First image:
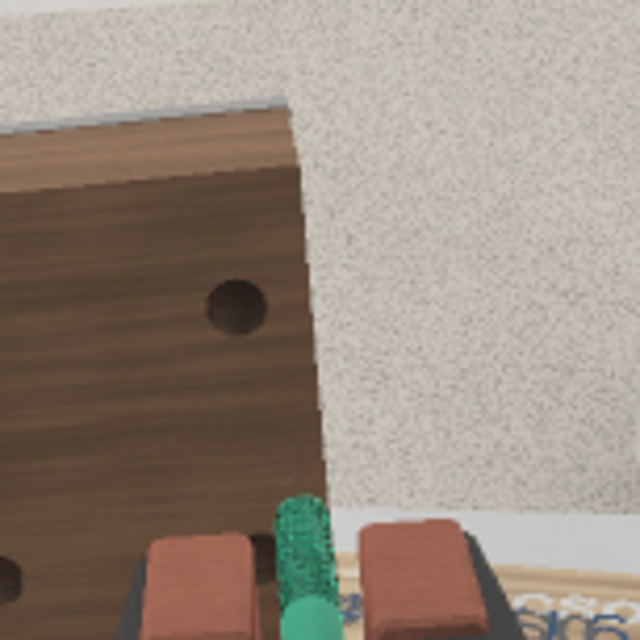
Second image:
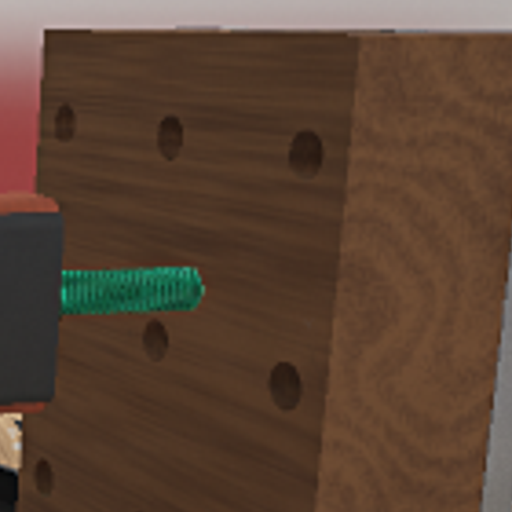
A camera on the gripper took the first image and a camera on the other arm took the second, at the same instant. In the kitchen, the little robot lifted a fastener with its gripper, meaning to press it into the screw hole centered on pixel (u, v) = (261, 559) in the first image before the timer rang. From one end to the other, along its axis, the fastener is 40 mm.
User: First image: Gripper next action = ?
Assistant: Move the fastener 5.0 mm left and 15.5 mm away from the camera. Then slide it straight in.
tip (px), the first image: [302, 519]
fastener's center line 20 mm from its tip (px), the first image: [311, 623]
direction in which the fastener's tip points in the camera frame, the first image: [0.05, -0.29, 0.96]
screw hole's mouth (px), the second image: [285, 386]
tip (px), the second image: [190, 288]
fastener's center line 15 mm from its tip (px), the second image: [87, 292]
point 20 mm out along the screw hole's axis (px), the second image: [157, 393]
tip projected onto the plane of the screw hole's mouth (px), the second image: [318, 283]
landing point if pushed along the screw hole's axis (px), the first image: [291, 438]

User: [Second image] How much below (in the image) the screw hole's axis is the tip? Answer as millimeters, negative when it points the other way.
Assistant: -14.0
